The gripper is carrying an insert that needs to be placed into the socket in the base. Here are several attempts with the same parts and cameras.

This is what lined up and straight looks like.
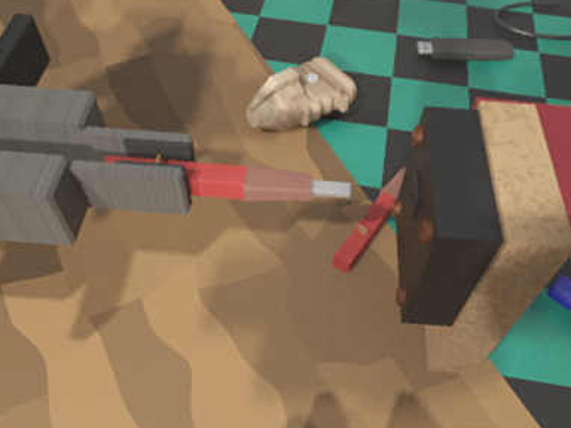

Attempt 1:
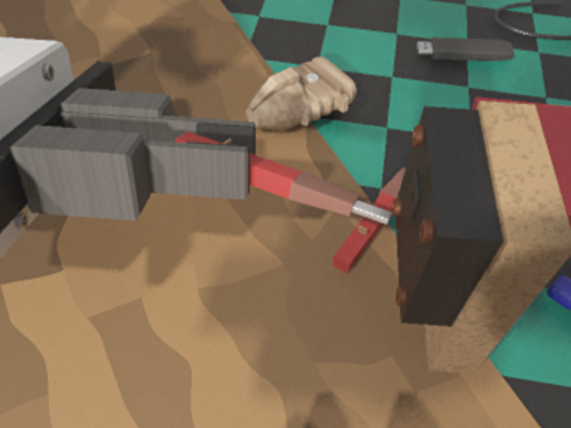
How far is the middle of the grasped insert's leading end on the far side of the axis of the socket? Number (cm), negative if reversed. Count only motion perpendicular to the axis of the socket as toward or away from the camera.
0.18

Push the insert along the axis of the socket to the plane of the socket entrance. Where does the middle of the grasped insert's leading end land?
(408, 219)

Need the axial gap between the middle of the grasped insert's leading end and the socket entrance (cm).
0.51

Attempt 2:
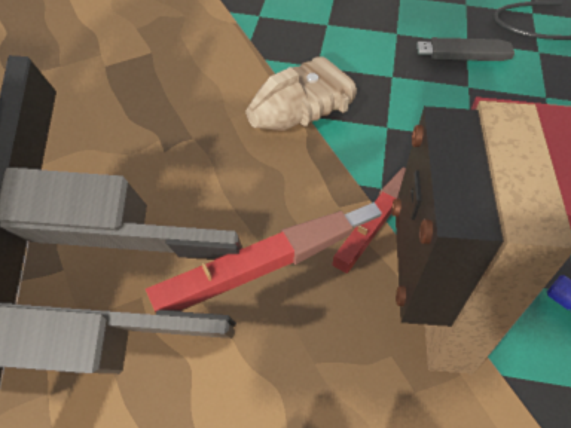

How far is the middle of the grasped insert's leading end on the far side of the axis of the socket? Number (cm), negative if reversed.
0.51

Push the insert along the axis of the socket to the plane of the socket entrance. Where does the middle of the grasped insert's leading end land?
(407, 211)

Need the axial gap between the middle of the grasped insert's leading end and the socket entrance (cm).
0.82
